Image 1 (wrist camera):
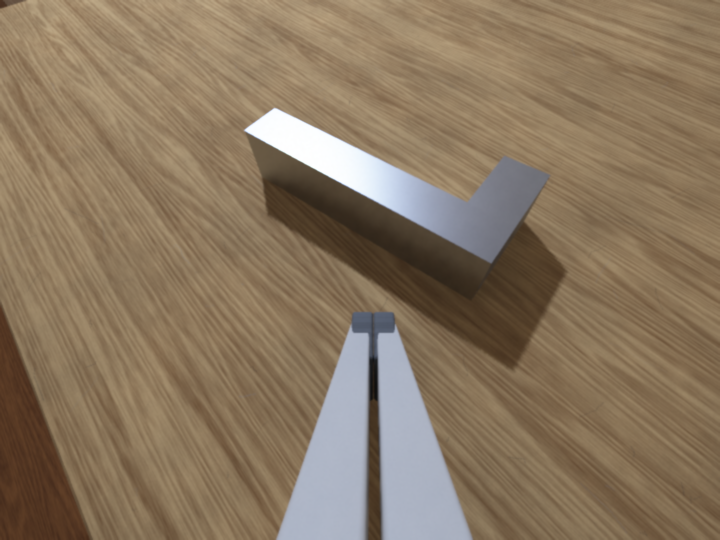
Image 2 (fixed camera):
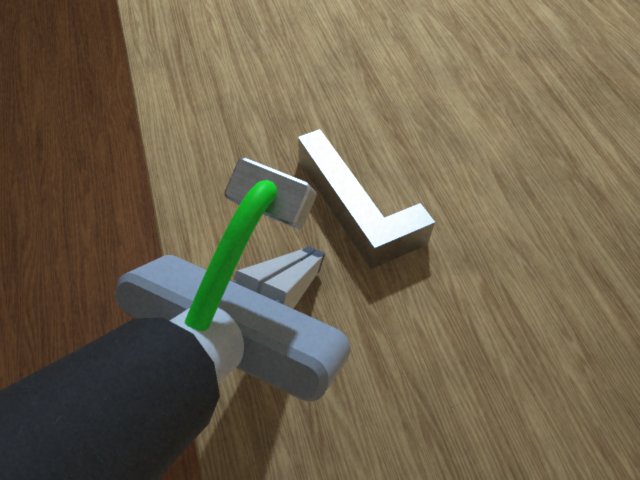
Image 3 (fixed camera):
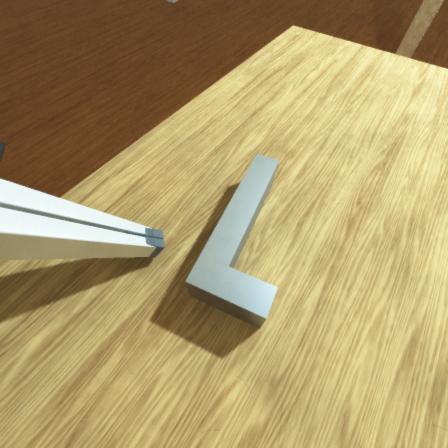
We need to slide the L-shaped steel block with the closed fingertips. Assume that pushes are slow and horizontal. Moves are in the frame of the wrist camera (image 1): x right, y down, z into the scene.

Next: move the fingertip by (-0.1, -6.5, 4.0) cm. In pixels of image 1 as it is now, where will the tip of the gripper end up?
(369, 200)

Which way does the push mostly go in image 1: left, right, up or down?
up

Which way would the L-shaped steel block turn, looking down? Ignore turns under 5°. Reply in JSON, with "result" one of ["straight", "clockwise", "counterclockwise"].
{"result": "clockwise"}
